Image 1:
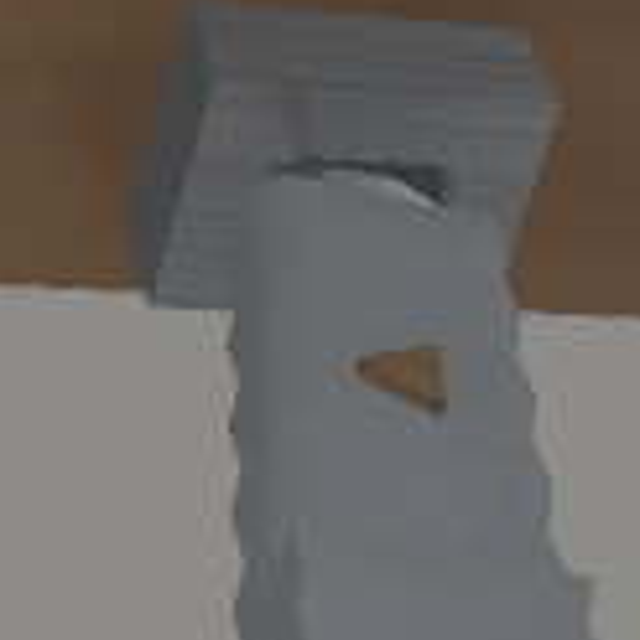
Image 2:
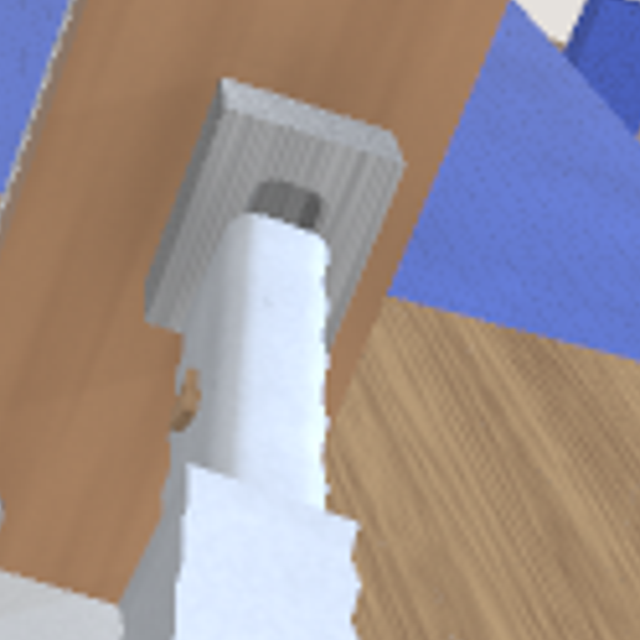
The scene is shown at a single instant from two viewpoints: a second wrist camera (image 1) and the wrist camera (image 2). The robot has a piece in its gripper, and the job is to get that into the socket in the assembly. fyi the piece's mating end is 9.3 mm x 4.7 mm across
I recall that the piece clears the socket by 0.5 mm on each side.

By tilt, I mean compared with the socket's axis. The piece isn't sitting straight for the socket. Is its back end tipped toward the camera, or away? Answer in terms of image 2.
Away

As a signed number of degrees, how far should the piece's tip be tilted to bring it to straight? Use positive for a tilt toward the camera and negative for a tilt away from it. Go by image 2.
-10°

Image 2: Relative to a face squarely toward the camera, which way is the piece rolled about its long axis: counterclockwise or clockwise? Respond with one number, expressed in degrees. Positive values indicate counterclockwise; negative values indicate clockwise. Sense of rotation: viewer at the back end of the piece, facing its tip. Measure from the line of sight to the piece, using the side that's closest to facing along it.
-18

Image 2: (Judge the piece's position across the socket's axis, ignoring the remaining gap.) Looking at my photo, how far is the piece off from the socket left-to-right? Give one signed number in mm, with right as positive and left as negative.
-1.4 mm

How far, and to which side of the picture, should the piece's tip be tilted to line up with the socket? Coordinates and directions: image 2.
8° to the left

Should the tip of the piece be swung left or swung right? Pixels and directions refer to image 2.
It should be swung left.
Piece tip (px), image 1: (359, 191)
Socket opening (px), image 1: (355, 205)
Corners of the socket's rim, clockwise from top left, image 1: (281, 159), (453, 171), (426, 250), (256, 240)
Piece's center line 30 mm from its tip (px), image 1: (397, 558)
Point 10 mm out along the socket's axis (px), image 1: (402, 322)
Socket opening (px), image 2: (273, 244)
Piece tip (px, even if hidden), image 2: (256, 245)
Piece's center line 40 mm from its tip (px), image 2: (233, 610)
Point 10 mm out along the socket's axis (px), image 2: (283, 298)
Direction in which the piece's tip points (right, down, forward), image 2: [0.12, -0.46, 0.88]
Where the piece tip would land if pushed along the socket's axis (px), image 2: (255, 242)
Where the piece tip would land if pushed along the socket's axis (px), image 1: (357, 184)

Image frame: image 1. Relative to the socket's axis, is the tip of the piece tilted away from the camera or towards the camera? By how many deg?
Away, 8°

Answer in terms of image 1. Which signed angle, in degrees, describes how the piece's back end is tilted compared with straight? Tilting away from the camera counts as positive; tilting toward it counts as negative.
-8°

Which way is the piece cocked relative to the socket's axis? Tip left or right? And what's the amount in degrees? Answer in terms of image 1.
Right, 9°
